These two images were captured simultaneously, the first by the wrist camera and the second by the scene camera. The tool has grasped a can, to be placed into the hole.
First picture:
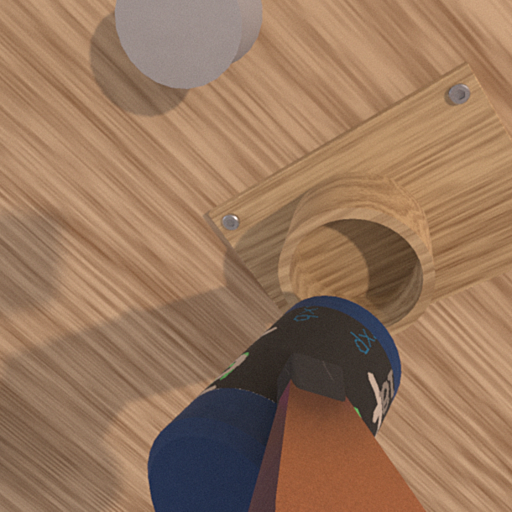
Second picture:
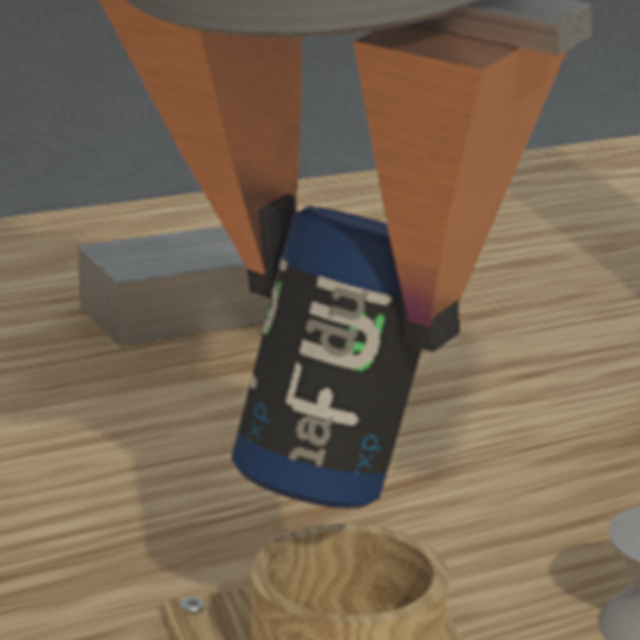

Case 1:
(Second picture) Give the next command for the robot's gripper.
Swing the can's back end 13 degrees left and 13 degrees closer to the camera, pivoting on its leading end. Shift the can 10.2 mm right and 5.5 mm closer to the camera. Then guide it straight in.
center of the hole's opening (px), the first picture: [354, 278]
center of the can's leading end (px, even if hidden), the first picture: [338, 353]
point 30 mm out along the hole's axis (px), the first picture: [347, 353]
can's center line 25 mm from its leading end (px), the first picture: [296, 411]
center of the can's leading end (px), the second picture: [303, 484]
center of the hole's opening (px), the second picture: [350, 570]
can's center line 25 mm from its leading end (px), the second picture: [335, 369]
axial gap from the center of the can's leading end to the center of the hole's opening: 16.9 mm
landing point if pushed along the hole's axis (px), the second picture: [302, 556]
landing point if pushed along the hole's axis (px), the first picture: [343, 312]

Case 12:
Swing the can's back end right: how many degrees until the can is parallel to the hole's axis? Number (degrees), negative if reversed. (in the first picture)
+17

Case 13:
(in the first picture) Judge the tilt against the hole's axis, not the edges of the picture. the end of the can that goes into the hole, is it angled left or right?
right
